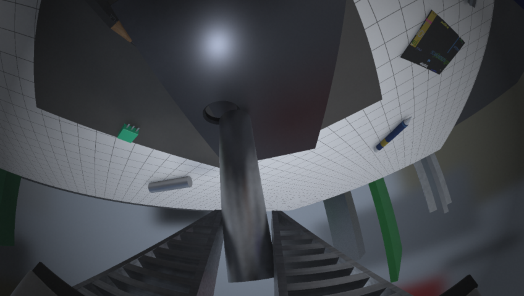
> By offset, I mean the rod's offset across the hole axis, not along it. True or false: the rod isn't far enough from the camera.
False

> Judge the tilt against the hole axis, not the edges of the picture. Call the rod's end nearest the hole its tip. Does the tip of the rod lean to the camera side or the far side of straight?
It leans to the far side, by 11°.

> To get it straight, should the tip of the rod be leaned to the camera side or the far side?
Lean it 11° to the camera side.

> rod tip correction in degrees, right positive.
-2

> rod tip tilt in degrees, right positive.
2

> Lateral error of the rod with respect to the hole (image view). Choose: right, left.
Right

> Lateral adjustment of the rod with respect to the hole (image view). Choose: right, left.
Left
